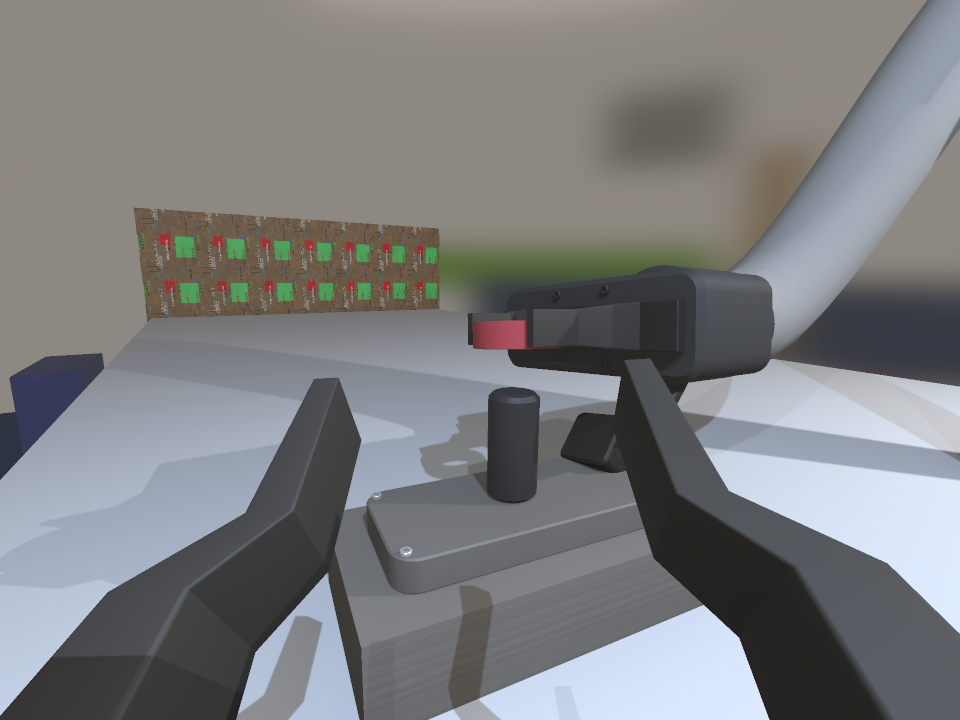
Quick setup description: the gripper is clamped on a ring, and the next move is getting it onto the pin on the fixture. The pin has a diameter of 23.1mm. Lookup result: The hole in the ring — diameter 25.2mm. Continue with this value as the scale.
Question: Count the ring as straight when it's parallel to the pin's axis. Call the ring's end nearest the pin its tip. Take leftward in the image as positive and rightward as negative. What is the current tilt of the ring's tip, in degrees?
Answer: -2°
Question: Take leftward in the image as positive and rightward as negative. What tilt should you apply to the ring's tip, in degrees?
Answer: 2°
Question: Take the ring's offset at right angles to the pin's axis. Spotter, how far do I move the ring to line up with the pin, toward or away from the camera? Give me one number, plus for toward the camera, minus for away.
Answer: +21.9 mm
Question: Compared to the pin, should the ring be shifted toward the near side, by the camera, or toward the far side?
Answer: Toward the near side, 21.9 mm.
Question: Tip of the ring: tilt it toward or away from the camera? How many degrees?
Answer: Away, 6°
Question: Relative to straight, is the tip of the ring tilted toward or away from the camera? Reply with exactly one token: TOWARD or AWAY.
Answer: TOWARD
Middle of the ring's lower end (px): (517, 347)
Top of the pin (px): (514, 392)
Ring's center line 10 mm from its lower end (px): (516, 326)
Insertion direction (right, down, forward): [-0.01, 0.98, 0.18]
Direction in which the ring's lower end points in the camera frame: [0.02, 1.00, 0.07]
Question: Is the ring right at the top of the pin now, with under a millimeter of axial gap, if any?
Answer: No
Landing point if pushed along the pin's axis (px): (516, 381)
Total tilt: 7 deg
